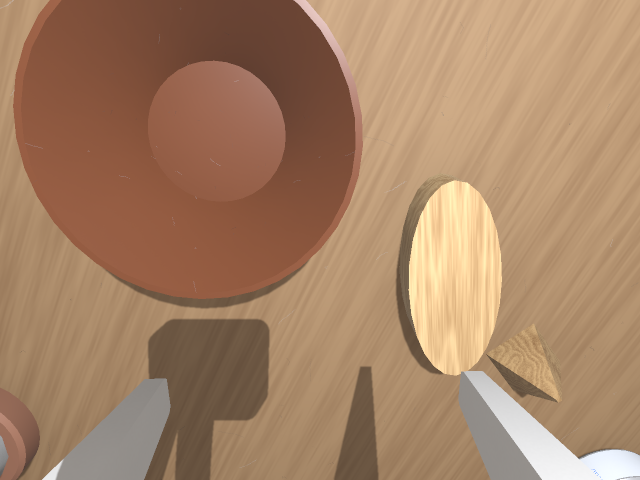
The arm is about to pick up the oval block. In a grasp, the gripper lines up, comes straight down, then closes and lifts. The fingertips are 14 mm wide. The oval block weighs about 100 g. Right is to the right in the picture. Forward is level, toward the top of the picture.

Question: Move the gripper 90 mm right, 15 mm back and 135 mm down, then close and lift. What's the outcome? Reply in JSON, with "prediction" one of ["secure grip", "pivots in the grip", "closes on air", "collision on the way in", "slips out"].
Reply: {"prediction": "secure grip"}
